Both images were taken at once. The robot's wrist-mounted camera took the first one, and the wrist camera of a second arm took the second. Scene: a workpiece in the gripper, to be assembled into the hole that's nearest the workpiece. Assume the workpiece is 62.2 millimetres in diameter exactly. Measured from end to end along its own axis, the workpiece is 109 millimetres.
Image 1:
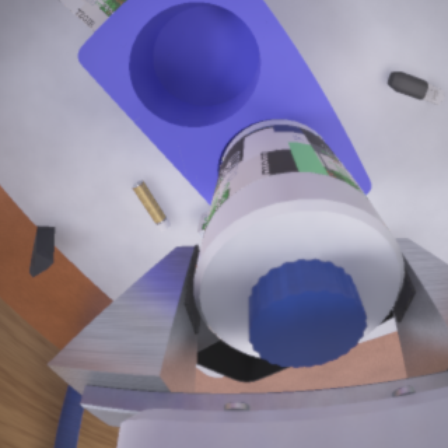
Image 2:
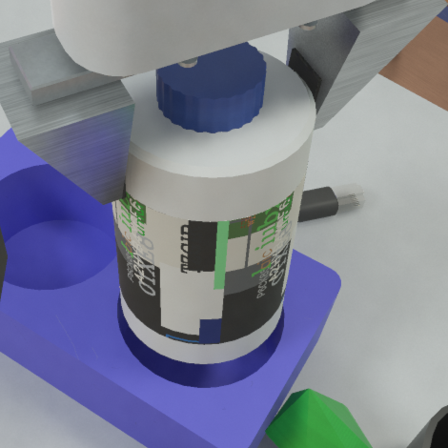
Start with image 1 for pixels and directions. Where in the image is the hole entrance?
[275, 174]
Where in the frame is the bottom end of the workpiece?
[278, 174]
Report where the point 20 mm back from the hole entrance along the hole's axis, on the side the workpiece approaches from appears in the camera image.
[278, 192]
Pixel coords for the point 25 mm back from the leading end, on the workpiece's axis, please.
[282, 193]
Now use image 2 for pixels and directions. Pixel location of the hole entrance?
[200, 308]
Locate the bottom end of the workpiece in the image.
[201, 296]
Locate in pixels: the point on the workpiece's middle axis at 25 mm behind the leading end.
[203, 255]
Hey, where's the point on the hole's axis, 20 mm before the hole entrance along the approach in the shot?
[204, 282]
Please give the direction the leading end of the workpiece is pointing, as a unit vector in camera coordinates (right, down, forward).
[0.01, 0.69, 0.73]
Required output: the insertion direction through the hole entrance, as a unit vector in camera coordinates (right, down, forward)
[-0.03, 0.61, 0.80]
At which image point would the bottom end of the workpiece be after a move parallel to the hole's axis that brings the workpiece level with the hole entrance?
[200, 303]
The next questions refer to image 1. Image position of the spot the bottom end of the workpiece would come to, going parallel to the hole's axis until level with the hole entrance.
[277, 170]
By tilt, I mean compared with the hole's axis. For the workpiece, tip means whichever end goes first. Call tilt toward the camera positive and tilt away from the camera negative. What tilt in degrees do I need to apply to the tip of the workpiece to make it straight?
+6.5°
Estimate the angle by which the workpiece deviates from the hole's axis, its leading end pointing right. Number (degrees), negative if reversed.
-1.3
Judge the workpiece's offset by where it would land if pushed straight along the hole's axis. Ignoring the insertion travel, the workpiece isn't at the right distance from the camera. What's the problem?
It's too close to the camera.
